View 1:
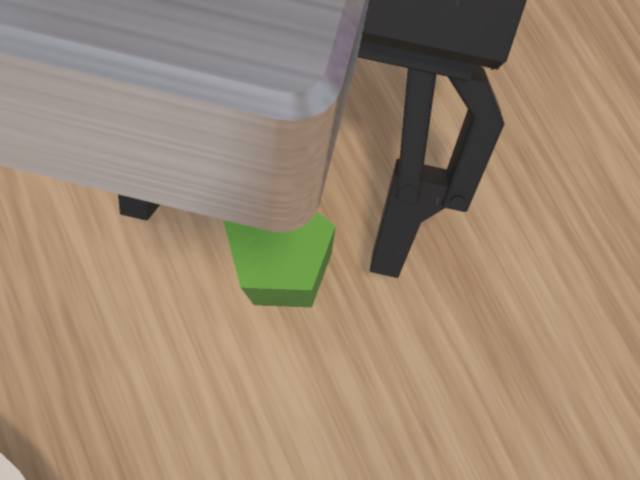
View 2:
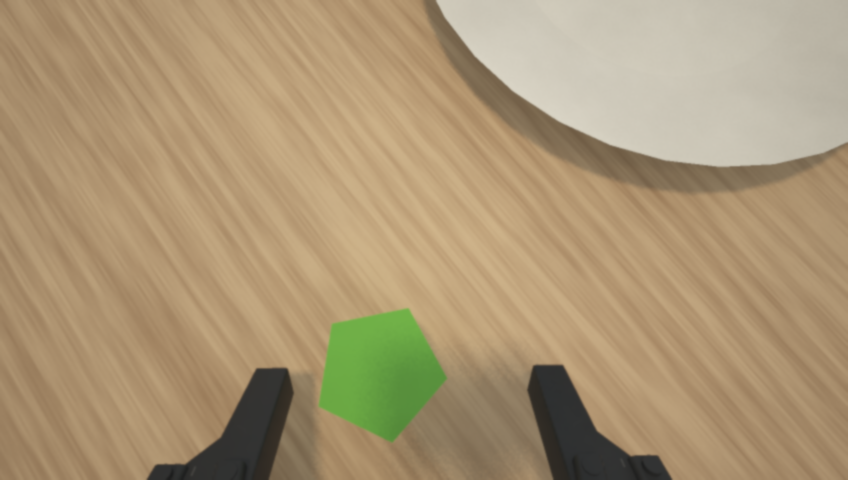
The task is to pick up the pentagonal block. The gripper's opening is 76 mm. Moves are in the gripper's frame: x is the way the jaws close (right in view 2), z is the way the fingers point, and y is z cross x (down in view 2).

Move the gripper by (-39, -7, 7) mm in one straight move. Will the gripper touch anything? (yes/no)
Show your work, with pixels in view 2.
Path of the gripper's tip: (411, 379) to (289, 347)
Height above the table: 20 mm to 20 mm
After 30 mm, a finger hits the pentagonal block at (442, 374).
Answer: yes
